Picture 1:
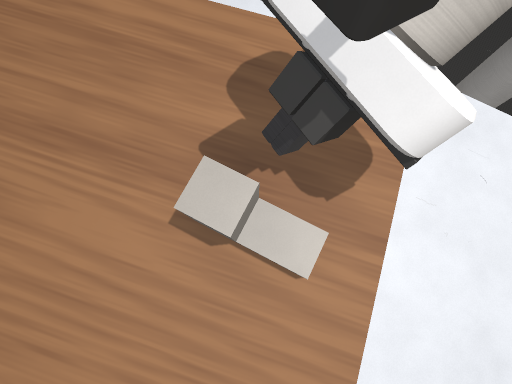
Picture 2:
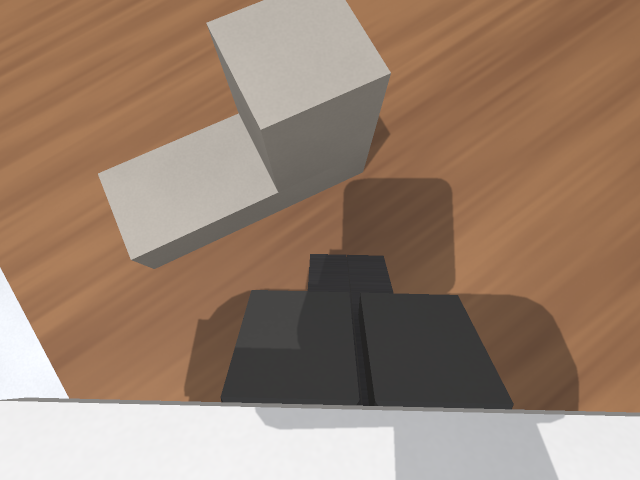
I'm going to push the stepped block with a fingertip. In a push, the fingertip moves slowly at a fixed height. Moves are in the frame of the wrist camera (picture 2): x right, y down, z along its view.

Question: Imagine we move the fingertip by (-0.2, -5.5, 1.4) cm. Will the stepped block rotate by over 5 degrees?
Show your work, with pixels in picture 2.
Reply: The push goes from (344, 287) to (335, 109).
In picture 2, it goes mostly up.
The center of mass is at (265, 140). Projected to the push's height, it's at (264, 135).
The push's line passes right of the center of mass.
Pushing up, right of the center of mass, turns it counterclockwise.
Answer: Yes.

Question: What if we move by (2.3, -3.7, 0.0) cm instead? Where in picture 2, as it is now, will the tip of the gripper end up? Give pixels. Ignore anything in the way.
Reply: (426, 155)

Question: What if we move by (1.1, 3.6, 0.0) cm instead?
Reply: (381, 413)

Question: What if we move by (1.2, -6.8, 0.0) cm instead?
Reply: (384, 46)
